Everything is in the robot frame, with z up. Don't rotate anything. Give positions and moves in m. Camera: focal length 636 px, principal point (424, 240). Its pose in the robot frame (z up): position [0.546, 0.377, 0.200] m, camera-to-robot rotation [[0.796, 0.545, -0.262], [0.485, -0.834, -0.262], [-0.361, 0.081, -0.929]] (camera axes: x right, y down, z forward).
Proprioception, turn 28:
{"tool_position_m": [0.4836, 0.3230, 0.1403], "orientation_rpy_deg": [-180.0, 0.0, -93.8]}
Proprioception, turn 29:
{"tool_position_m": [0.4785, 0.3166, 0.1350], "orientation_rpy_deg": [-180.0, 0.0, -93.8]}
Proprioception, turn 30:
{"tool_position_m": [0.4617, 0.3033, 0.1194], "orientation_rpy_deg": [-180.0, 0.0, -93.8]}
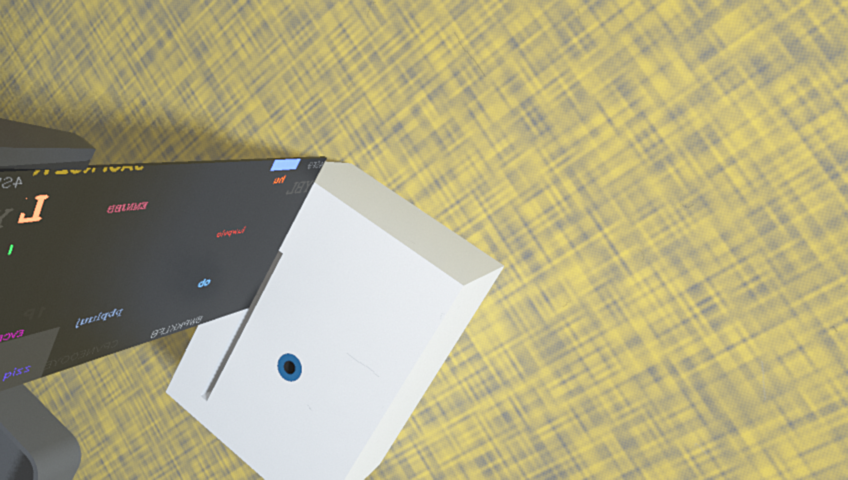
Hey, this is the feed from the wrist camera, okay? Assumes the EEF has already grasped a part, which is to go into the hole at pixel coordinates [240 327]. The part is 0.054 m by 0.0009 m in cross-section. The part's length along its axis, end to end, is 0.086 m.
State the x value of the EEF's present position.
0.4617 m
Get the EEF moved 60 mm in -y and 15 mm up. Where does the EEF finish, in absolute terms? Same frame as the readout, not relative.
[0.4617, 0.2433, 0.1344]
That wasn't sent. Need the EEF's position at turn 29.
[0.4785, 0.3166, 0.1350]
